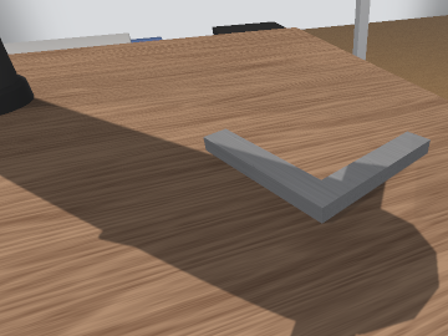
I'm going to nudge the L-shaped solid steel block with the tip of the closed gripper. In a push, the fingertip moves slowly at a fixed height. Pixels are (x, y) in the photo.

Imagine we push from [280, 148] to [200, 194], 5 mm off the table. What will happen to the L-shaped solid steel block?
It slides, and turns counterclockwise by about 40° (seen from above).
